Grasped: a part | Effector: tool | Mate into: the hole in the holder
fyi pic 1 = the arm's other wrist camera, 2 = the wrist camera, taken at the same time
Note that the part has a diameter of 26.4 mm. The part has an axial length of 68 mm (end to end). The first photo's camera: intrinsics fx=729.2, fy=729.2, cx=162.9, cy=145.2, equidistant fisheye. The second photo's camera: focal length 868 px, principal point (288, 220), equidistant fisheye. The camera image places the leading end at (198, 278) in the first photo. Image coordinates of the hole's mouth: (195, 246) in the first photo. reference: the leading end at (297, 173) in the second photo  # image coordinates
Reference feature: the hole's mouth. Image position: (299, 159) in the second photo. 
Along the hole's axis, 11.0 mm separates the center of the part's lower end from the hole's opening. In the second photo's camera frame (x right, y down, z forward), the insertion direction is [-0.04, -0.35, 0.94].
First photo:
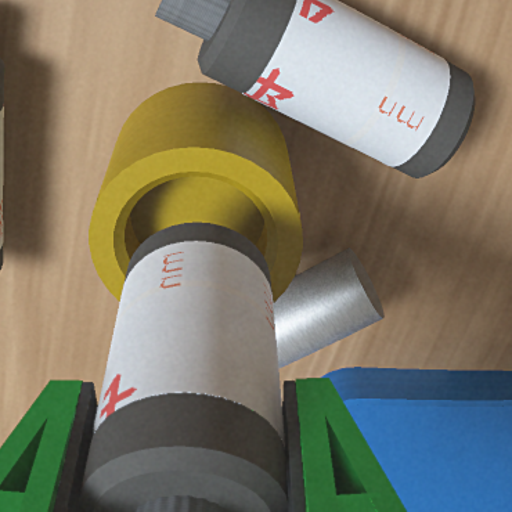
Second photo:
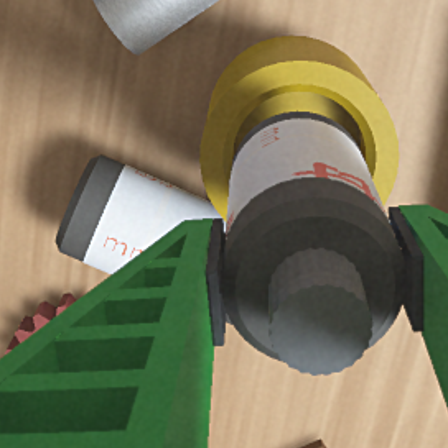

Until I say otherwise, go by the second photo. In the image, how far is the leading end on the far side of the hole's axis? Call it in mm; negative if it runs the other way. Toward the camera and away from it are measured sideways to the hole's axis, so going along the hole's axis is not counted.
-0.5

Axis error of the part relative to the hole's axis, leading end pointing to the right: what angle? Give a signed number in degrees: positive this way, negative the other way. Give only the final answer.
0.2

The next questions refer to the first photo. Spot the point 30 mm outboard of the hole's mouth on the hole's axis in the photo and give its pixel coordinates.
(188, 342)

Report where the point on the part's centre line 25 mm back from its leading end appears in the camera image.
(193, 367)

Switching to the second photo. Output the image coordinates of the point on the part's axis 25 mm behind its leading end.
(304, 215)

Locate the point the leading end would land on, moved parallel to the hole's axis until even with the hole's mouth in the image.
(295, 157)

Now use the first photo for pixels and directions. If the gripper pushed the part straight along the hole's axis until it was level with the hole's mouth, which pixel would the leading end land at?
(200, 247)
